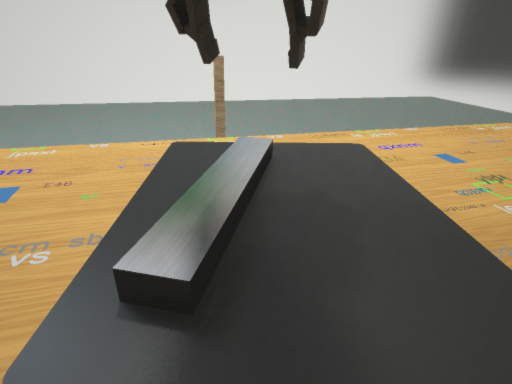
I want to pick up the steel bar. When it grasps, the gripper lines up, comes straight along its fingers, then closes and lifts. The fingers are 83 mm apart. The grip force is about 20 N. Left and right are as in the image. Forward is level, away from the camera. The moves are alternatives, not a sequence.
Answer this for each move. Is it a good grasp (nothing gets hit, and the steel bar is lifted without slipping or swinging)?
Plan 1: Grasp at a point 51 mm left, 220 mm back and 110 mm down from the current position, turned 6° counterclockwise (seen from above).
No
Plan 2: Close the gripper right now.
No
